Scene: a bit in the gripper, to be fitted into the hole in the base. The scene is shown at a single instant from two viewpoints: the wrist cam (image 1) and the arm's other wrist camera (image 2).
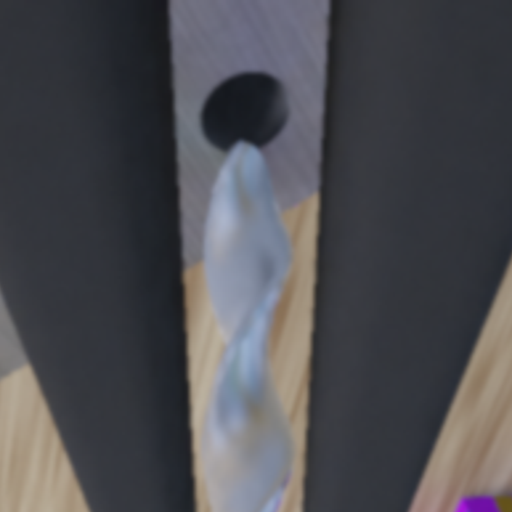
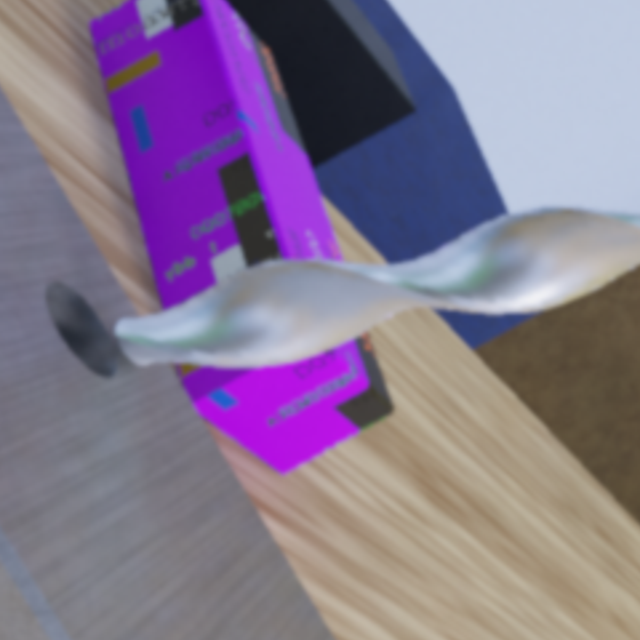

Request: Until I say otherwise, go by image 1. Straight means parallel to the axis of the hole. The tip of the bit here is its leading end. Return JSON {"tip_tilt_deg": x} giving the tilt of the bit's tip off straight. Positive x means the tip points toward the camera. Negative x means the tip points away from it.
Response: {"tip_tilt_deg": 6}
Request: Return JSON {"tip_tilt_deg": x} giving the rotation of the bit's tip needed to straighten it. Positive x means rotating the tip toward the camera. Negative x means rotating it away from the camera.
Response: {"tip_tilt_deg": -6}
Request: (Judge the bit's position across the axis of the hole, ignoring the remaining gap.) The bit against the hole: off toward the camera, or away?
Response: away
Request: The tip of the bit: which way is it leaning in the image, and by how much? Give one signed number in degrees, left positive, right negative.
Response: -17°
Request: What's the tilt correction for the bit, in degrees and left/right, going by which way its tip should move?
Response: 17° left
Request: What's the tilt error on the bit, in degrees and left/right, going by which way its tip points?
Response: 17° right
